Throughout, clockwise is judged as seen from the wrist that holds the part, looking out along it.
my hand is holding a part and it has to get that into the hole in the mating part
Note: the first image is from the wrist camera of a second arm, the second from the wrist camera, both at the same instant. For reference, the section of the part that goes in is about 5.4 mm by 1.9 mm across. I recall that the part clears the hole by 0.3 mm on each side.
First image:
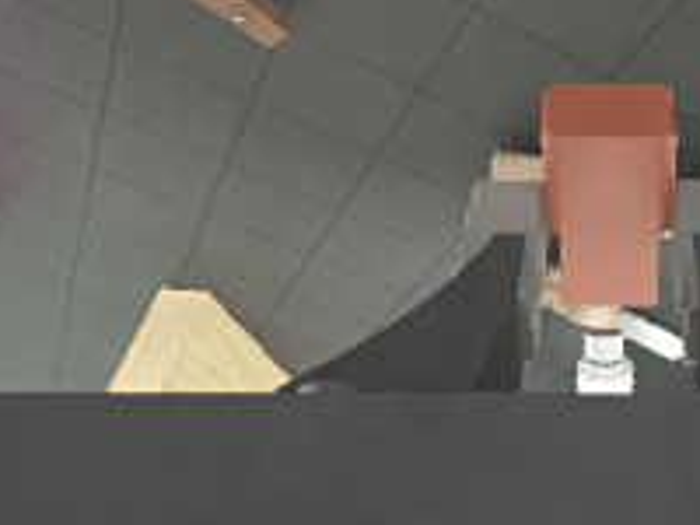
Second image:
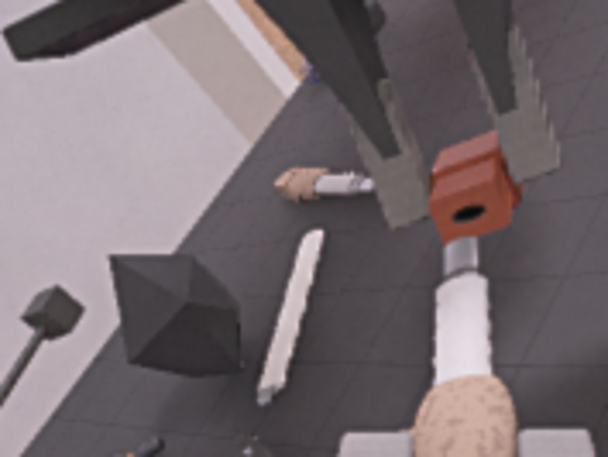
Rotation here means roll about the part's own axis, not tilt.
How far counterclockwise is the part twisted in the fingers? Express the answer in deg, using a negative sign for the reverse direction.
22
